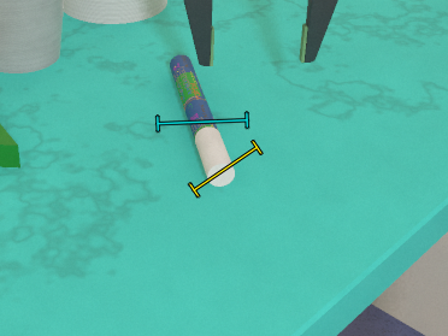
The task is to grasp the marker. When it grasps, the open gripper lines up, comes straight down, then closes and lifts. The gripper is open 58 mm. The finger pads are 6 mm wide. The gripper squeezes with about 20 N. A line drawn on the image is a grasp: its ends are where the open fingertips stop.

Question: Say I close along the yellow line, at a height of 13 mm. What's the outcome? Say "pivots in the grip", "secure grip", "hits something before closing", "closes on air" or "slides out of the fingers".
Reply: slides out of the fingers
